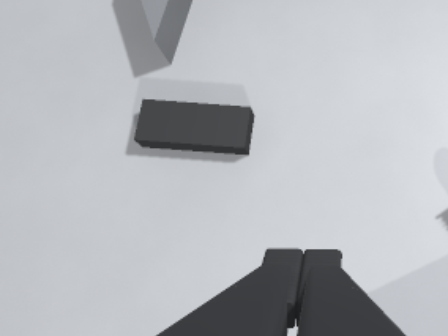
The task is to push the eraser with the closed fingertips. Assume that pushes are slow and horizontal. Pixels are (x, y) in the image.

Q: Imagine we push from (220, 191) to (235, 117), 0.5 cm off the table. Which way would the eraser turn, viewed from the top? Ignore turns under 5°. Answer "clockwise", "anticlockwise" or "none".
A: anticlockwise
